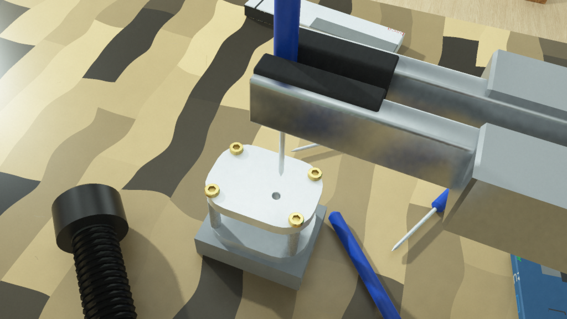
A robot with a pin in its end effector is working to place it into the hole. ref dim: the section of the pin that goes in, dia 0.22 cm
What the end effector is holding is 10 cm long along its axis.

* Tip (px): (280, 176)
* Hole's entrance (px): (276, 195)
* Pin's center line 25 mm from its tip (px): (282, 133)
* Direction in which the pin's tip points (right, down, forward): [-0.02, 0.62, 0.79]
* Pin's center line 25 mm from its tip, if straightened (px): (284, 133)
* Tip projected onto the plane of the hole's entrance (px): (279, 196)
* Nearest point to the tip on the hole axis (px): (278, 175)

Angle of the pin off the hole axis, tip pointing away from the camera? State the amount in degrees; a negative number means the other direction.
1

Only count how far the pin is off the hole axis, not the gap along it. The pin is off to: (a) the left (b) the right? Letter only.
b

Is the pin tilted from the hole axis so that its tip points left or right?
Right
